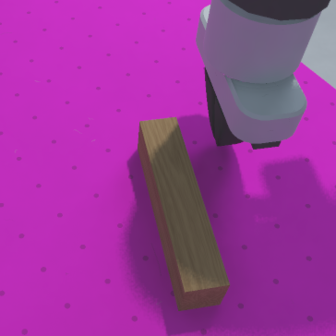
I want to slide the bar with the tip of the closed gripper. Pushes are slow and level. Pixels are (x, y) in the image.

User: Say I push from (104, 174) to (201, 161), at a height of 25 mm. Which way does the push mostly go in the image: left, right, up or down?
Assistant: right

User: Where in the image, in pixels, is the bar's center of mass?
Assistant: (177, 207)

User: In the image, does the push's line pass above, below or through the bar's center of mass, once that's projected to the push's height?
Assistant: Above it

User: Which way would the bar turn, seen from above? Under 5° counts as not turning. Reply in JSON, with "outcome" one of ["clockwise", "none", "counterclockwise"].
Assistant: {"outcome": "clockwise"}
